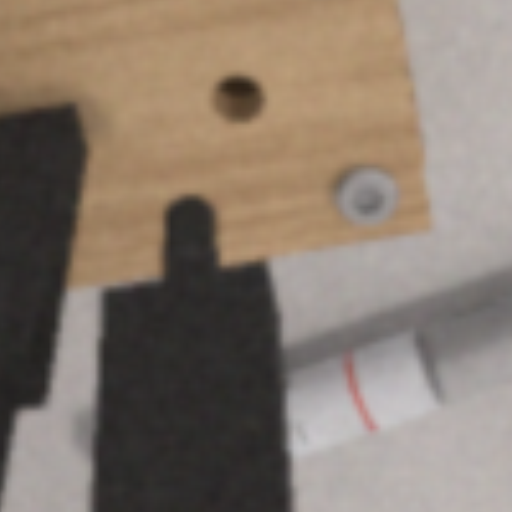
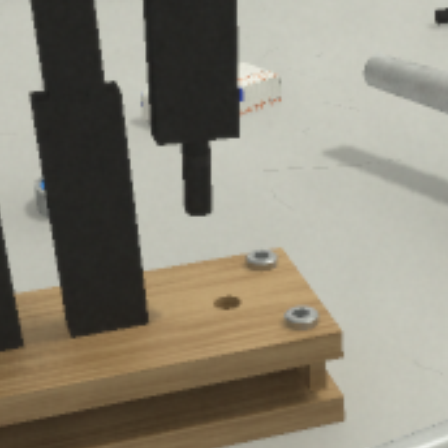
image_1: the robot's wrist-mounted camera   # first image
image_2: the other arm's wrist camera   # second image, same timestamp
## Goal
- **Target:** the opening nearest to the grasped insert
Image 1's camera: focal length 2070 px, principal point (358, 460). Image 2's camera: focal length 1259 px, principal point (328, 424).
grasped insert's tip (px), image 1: (190, 217)
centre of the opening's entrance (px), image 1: (237, 99)
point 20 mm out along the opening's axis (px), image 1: (233, 209)
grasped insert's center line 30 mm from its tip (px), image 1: (192, 425)
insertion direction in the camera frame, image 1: [-0.03, -0.60, 0.80]
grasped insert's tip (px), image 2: (198, 211)
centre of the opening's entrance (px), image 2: (227, 302)
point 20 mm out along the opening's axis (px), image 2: (219, 197)
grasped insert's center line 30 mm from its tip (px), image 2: (191, 30)
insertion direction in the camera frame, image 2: [0.03, 0.83, 0.56]
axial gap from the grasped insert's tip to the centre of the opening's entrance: 18.5 mm
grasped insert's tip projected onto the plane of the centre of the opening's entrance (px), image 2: (207, 308)
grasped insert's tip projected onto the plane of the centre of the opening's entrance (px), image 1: (198, 115)

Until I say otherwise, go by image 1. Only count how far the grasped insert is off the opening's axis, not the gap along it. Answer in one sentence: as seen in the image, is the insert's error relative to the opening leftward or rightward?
Its error is leftward.

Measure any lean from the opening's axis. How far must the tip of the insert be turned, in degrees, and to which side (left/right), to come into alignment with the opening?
2.6 degrees, right

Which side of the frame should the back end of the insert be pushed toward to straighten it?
Left

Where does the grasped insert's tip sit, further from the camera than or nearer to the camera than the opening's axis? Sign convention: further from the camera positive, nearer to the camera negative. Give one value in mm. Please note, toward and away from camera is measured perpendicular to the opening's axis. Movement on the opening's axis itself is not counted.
1.9

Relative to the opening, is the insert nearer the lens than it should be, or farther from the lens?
Farther

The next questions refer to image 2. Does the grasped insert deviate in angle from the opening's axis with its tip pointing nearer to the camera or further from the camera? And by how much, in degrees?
nearer, 0.1°
